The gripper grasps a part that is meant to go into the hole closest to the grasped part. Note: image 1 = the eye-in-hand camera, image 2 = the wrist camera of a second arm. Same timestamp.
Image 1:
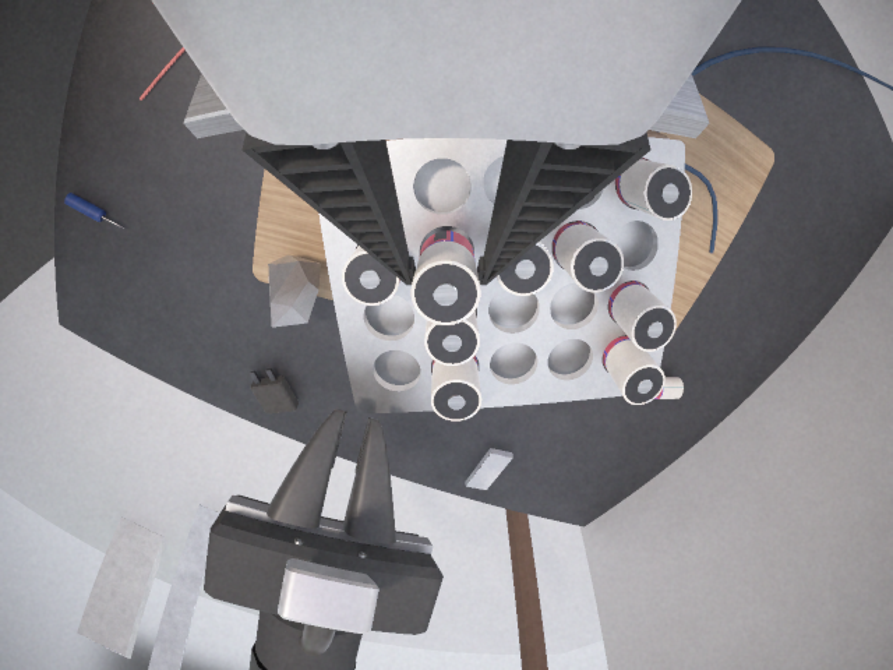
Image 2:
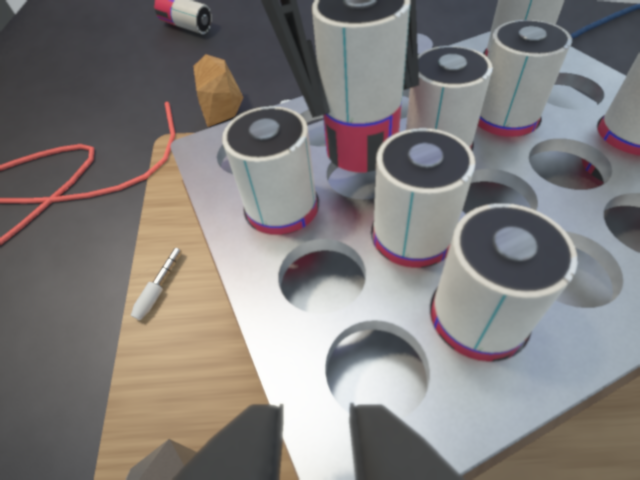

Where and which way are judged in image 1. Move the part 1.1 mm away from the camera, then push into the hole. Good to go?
Yes. It's already straight, so go ahead.
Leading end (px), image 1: (447, 256)
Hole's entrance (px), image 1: (447, 252)
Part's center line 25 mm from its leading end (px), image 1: (446, 272)
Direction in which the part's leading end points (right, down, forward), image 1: [0.01, -0.45, 0.89]
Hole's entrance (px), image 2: (362, 172)
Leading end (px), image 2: (361, 148)
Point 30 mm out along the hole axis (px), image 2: (363, 104)
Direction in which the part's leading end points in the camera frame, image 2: [0.09, 0.60, 0.79]
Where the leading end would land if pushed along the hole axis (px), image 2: (361, 170)
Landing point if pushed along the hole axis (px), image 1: (447, 250)
